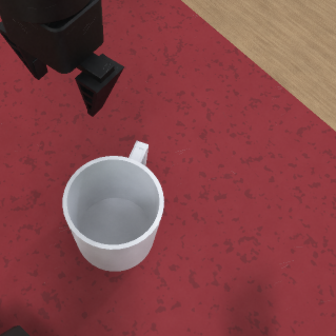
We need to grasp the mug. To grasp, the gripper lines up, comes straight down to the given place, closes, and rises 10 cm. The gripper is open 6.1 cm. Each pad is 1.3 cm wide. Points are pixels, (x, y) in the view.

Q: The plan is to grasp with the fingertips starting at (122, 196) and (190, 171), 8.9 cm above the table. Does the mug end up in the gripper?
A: No
